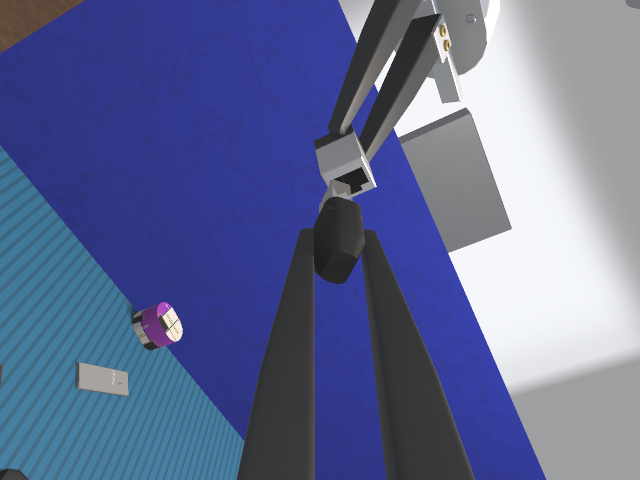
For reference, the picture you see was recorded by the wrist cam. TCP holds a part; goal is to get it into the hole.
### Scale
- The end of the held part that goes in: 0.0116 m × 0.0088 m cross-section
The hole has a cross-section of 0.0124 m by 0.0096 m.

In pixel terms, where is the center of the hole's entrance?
(349, 181)

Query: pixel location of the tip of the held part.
(334, 195)

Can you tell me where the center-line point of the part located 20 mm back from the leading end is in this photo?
(336, 229)

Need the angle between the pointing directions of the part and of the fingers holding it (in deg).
0

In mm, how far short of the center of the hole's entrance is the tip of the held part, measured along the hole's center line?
8.3 mm

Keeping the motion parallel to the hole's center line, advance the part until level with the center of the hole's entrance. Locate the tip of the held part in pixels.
(331, 180)

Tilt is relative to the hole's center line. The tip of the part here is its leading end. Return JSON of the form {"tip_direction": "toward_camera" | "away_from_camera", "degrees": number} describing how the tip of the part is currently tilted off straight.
{"tip_direction": "away_from_camera", "degrees": 7}

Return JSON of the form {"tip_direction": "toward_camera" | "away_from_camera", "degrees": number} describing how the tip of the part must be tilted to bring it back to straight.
{"tip_direction": "toward_camera", "degrees": 7}

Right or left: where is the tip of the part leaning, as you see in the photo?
right

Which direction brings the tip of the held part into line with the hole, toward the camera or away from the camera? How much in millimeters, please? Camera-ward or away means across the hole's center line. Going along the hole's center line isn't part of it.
2.3 mm away

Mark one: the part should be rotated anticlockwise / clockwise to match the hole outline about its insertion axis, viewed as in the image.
clockwise

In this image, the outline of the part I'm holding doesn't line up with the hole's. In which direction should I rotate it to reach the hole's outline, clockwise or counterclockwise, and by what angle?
Clockwise, 44°.
